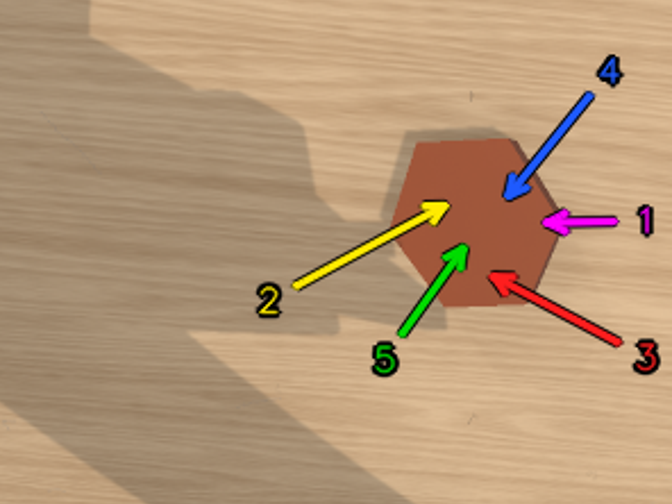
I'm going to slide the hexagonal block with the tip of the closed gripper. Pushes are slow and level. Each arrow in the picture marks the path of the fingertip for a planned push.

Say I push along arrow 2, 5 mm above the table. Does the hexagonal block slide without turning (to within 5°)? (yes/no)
no
